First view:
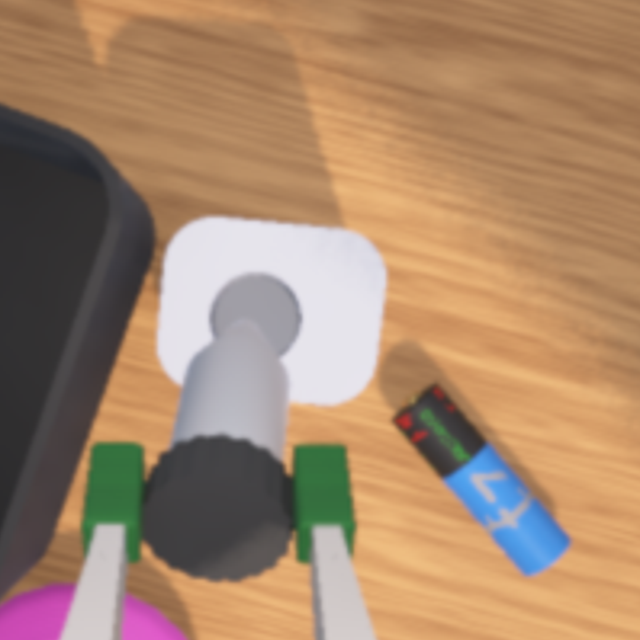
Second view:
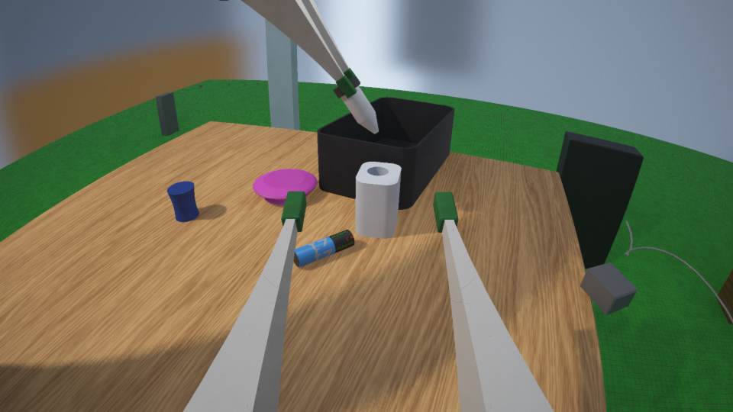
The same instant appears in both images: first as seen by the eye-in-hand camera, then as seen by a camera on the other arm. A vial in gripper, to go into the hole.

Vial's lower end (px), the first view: [245, 329]
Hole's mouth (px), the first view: [255, 318]
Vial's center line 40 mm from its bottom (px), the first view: [221, 491]
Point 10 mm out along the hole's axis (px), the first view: [255, 317]
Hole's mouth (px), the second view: [377, 171]
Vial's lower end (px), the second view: [376, 132]
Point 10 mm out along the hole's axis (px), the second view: [378, 160]
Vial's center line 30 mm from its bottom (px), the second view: [356, 101]
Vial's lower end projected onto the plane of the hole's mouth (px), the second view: [375, 170]
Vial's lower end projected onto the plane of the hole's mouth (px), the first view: [248, 330]
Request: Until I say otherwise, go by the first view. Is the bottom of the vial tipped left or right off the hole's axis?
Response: Right
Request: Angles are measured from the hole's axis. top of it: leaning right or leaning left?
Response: left
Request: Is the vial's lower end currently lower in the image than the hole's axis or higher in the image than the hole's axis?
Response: Lower
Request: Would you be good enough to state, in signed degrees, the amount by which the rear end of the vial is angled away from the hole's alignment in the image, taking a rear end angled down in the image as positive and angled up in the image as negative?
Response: +34°
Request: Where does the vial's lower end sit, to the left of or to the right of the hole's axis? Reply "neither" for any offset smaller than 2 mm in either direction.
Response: neither
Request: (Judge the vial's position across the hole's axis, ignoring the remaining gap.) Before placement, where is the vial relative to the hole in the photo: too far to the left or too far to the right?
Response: It's too far to the left.
